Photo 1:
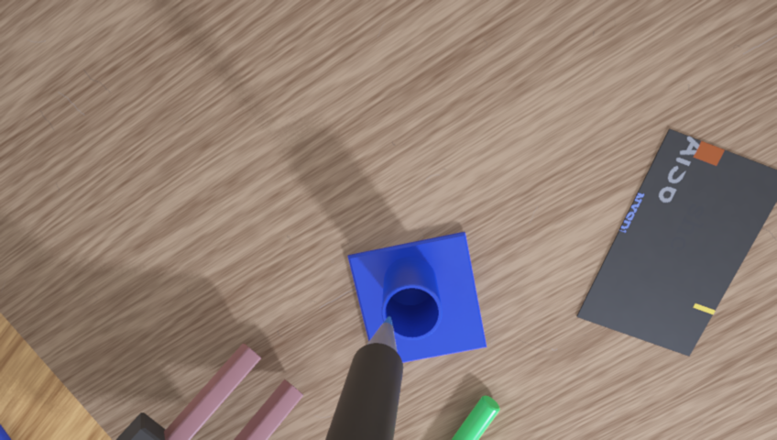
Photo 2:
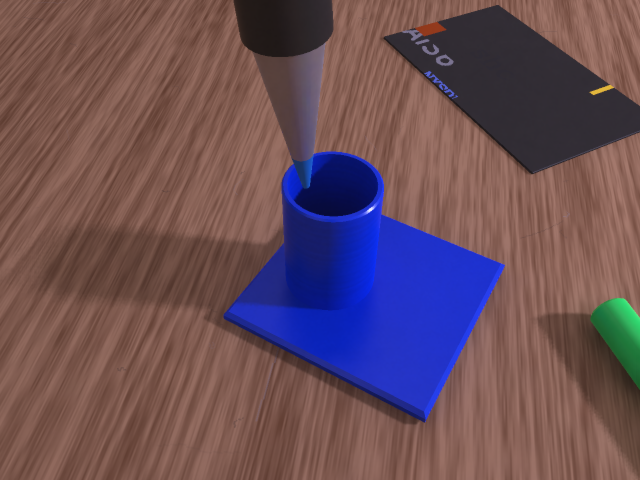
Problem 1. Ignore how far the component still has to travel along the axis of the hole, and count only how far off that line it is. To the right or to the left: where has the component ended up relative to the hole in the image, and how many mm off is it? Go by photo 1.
To the left, 8.3 mm
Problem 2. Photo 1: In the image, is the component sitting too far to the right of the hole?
No
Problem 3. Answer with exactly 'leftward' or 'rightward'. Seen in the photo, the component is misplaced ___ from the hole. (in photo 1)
leftward
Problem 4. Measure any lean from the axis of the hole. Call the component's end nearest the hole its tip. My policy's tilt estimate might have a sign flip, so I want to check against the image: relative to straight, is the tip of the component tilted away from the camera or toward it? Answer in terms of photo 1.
The tip is tilted away from the camera.
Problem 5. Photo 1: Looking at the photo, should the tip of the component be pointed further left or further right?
It should be pointed further left.
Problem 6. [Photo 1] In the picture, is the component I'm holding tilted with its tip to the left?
No
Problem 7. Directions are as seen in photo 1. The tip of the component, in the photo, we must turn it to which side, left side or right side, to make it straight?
left
